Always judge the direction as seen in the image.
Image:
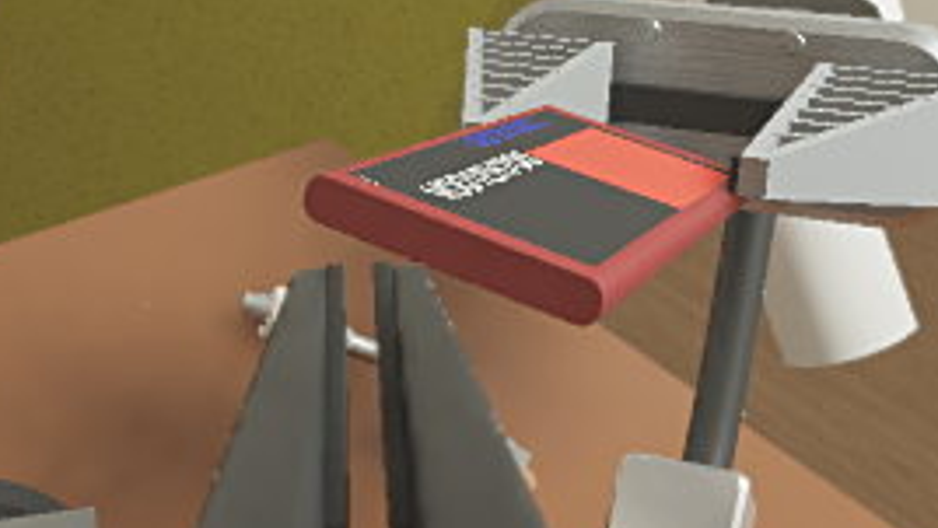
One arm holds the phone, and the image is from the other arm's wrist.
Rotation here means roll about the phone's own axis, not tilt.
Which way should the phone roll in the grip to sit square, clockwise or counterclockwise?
Counterclockwise
